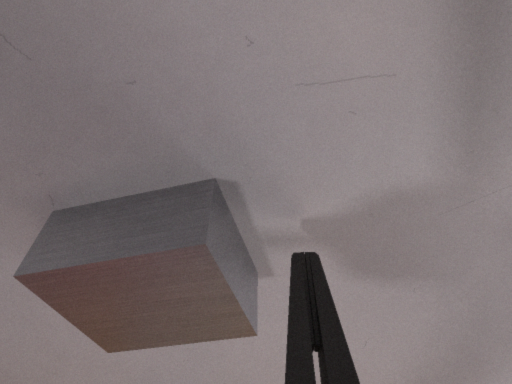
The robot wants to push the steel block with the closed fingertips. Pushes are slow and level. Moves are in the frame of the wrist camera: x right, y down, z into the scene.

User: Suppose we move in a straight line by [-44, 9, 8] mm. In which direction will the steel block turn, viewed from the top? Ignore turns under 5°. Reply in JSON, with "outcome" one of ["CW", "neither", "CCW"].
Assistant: {"outcome": "neither"}

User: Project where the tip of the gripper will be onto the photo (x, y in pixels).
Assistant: [189, 273]

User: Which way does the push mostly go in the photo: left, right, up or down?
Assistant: left

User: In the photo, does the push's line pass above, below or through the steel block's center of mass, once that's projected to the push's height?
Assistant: Through it
